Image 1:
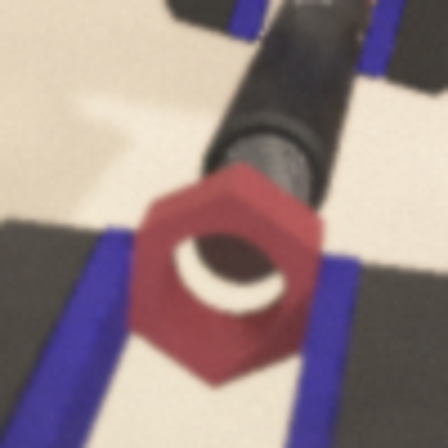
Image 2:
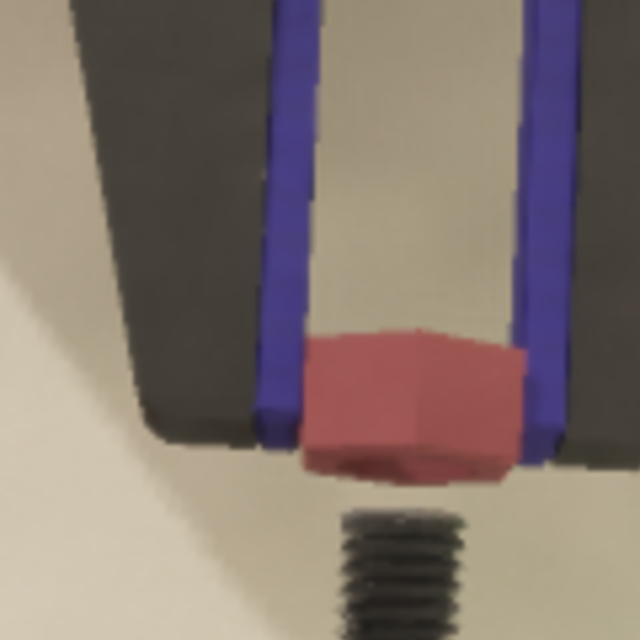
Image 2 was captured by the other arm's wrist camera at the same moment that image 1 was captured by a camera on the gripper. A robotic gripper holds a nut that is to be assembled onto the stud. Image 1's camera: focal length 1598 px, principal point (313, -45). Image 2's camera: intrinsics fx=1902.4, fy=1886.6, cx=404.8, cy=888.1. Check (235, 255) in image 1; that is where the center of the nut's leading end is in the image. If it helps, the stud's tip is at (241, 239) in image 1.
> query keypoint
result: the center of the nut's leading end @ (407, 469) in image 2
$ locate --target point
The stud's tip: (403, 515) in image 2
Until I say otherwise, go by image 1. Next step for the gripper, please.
It's lined up and straight, so slide it straight on.

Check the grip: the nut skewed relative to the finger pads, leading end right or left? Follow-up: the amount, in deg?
0°

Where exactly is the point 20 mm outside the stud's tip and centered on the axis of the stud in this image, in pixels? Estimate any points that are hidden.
(181, 402)

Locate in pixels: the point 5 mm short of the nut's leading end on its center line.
(222, 291)

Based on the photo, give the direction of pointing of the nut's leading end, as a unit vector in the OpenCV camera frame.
[0.09, -0.19, 0.98]

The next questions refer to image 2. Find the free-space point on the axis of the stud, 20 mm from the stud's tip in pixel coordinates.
(425, 68)

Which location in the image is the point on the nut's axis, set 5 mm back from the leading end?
(412, 359)

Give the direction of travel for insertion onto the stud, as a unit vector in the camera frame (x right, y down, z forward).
[-0.05, 1.00, 0.06]

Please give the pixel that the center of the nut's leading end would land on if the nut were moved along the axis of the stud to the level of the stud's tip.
(404, 516)

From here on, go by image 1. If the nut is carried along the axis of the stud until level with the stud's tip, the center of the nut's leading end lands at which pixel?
(240, 241)
